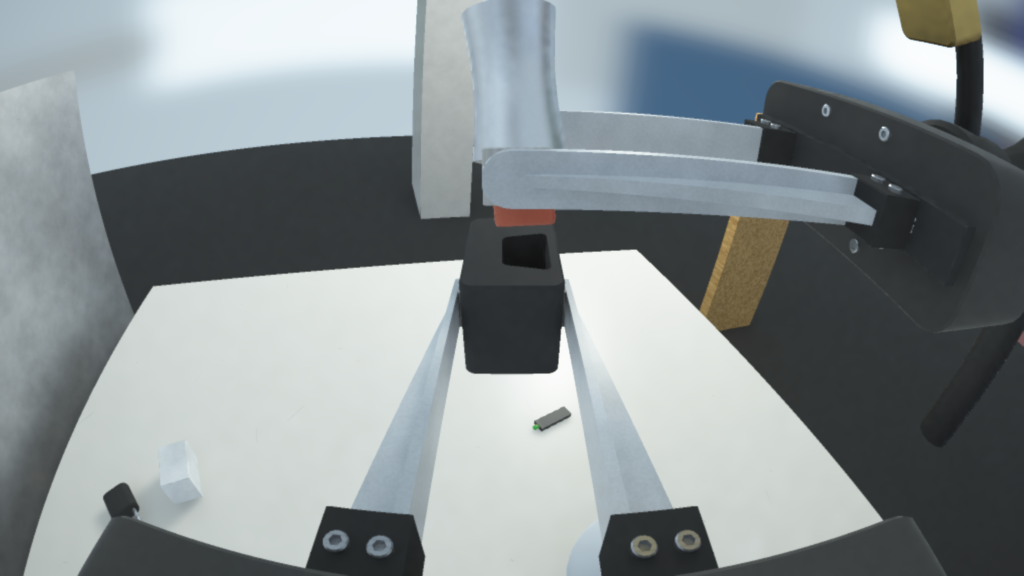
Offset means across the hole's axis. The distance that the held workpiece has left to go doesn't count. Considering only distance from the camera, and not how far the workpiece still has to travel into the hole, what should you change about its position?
Move it farther from the camera
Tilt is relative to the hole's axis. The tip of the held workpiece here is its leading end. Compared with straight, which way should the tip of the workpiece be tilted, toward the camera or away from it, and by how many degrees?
Away from the camera, 17.0°
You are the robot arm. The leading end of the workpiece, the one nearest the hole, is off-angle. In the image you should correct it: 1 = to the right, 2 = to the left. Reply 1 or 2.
2
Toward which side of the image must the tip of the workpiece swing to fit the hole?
Left
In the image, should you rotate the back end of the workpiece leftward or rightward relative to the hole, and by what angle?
Rightward, 4.9°
